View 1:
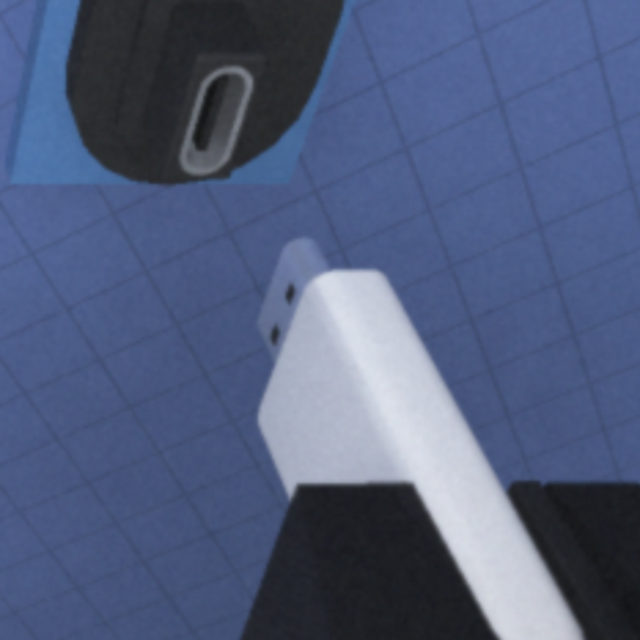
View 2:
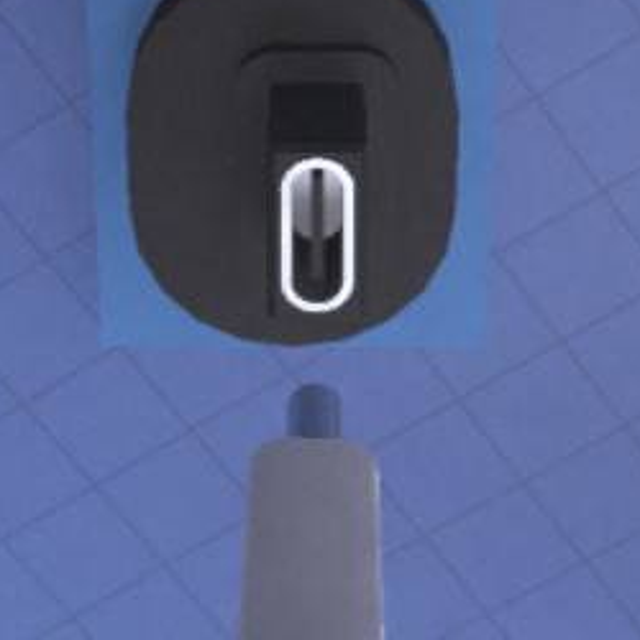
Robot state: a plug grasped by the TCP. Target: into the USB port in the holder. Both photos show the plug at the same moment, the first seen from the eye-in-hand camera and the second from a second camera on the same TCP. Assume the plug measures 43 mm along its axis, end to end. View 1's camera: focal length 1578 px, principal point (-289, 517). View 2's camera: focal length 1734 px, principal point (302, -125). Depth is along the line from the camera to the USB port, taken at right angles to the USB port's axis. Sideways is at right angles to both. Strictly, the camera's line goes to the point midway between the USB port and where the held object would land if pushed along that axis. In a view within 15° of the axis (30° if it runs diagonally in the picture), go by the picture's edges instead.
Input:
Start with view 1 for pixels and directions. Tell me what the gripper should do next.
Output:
It's lined up and straight, so push it straight in.
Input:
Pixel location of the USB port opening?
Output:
(215, 121)
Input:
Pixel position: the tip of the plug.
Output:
(286, 284)
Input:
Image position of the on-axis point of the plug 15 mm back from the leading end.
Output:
(357, 432)
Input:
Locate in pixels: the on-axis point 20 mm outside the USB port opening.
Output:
(286, 288)
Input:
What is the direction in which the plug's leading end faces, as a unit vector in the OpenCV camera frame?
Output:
[-0.05, -0.73, 0.69]
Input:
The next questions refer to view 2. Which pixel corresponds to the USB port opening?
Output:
(317, 236)
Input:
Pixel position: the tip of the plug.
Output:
(314, 454)
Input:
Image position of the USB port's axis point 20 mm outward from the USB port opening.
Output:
(318, 466)
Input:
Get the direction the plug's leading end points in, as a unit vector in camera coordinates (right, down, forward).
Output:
[0.02, -0.36, 0.93]
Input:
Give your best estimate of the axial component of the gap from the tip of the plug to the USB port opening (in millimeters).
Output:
19.4 mm
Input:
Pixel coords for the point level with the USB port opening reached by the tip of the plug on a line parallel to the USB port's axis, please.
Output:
(314, 234)
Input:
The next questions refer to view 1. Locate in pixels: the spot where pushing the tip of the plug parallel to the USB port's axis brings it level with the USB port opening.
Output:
(216, 123)
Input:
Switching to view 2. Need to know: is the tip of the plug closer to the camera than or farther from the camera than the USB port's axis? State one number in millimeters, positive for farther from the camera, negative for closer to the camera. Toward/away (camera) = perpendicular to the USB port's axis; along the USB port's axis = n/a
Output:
-0.1
